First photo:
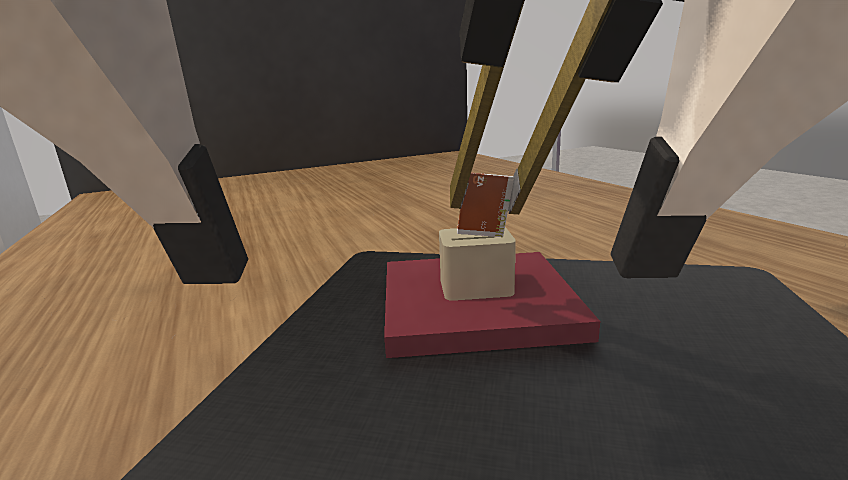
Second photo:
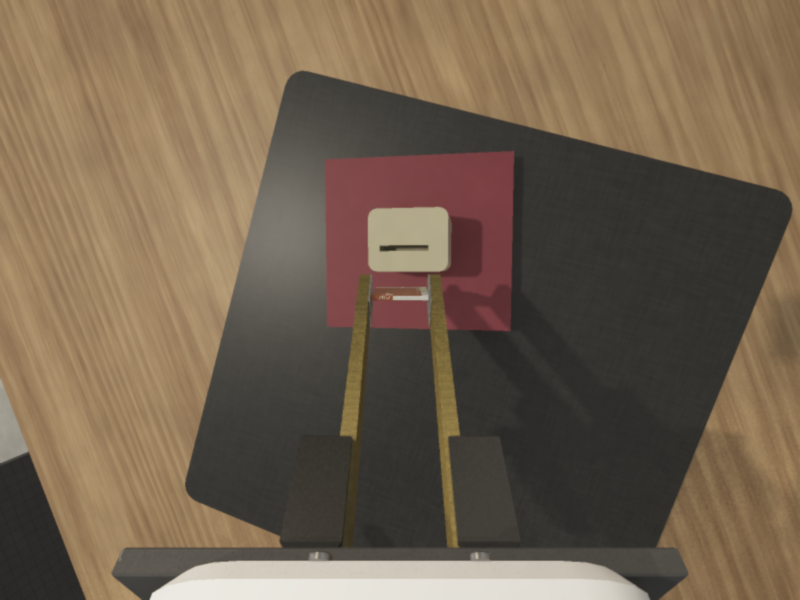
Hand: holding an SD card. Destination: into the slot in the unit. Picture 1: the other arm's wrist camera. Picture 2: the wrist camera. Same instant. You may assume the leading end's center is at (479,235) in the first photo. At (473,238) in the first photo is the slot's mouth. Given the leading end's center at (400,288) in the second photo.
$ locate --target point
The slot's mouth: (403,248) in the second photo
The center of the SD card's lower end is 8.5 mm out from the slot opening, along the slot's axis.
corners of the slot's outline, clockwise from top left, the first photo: (451,238), (494,235), (496,237), (451,240)
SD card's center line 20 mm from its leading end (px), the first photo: (485,198)
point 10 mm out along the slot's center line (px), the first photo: (473,221)
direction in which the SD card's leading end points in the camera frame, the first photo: [-0.10, 0.92, 0.38]
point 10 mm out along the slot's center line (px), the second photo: (400,247)
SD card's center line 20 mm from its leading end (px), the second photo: (400,294)
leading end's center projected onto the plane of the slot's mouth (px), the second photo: (403,288)
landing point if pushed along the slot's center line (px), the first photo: (479,250)

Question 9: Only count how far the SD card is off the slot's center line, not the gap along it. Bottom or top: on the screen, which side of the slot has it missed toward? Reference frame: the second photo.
bottom

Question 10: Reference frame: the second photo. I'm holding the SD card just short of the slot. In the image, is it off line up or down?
down

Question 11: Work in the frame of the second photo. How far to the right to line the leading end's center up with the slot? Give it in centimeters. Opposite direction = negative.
0.00

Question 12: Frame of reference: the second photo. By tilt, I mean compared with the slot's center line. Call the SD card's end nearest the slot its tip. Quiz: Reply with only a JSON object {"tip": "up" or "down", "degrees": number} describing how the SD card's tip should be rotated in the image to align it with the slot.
{"tip": "down", "degrees": 4}

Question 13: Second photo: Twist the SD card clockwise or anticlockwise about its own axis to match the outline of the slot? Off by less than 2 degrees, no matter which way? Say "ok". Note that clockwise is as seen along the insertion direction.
ok

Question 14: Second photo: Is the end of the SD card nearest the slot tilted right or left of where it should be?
left

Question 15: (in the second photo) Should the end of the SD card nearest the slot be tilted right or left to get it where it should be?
right
